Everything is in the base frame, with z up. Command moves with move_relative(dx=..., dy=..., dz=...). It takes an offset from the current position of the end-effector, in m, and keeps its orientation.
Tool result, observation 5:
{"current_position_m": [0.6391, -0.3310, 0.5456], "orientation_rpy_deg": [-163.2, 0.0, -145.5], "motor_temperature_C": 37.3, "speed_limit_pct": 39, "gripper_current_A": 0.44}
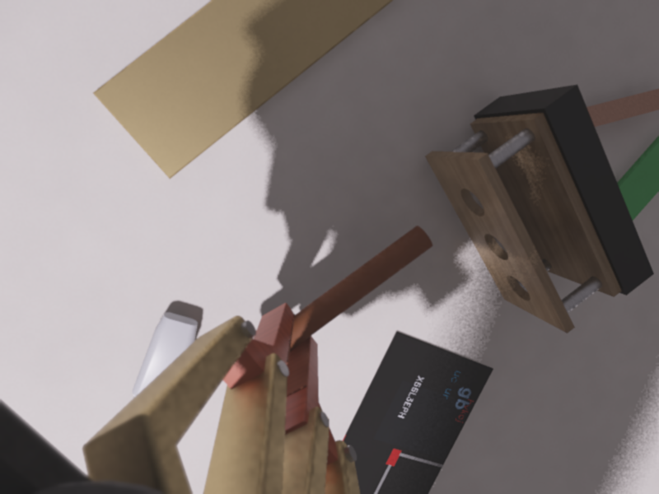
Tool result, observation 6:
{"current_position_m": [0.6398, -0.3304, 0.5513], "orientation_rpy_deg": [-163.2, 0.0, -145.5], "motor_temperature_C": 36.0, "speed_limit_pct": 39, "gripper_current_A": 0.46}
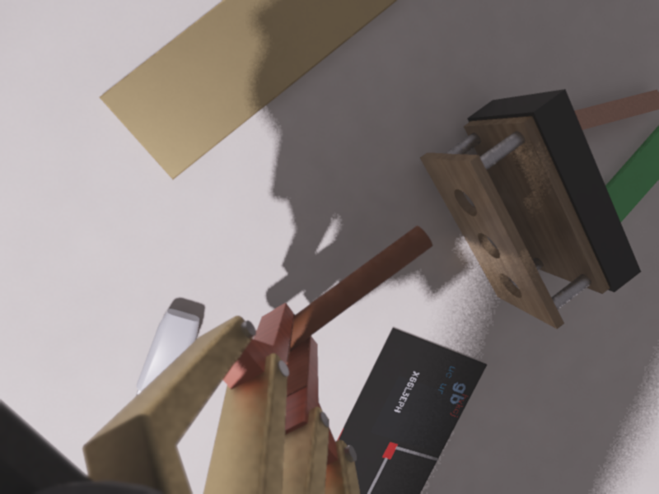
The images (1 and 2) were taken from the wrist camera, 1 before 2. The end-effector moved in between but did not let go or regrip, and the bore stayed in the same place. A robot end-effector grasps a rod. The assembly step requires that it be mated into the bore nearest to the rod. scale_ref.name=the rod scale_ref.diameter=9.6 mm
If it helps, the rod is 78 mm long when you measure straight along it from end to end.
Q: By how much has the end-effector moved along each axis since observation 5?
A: [0.0007, 0.0006, 0.0057]
